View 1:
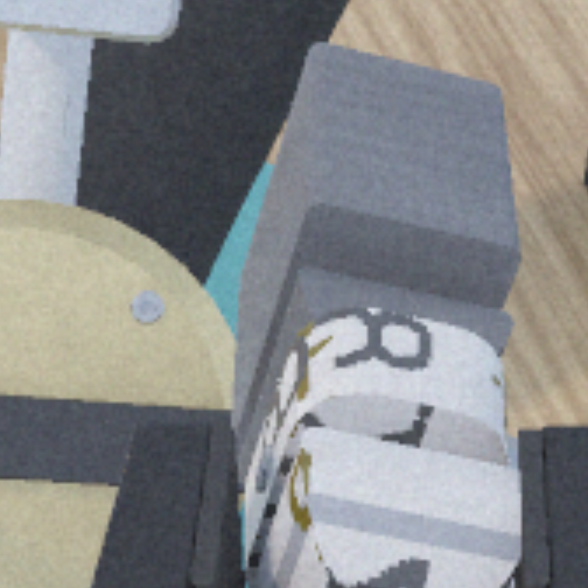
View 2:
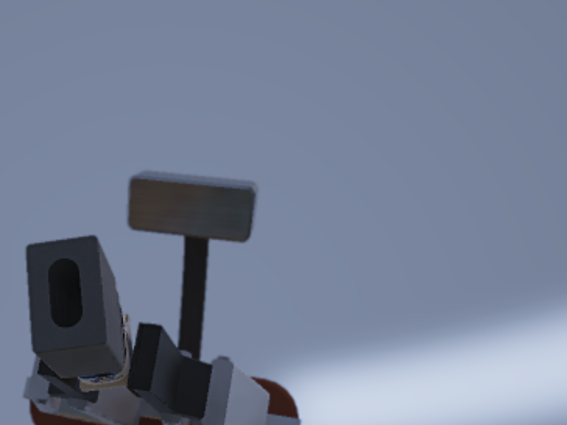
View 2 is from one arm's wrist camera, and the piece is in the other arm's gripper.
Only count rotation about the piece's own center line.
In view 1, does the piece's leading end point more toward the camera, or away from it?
away
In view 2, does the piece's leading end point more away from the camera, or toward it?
toward
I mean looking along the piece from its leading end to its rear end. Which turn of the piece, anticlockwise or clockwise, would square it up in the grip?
clockwise
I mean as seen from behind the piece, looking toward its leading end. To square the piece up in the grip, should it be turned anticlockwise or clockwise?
anticlockwise
